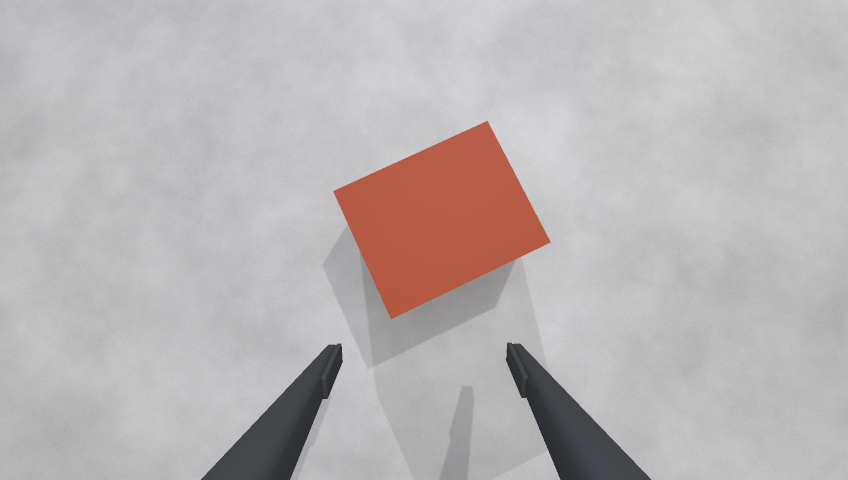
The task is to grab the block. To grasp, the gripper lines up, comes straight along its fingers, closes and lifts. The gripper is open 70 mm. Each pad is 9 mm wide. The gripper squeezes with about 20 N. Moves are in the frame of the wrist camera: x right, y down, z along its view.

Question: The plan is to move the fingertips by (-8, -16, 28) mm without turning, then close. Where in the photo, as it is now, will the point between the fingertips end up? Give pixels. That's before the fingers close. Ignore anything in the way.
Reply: (409, 302)

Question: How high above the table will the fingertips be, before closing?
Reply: 15 mm

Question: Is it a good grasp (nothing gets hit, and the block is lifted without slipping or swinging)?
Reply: No.
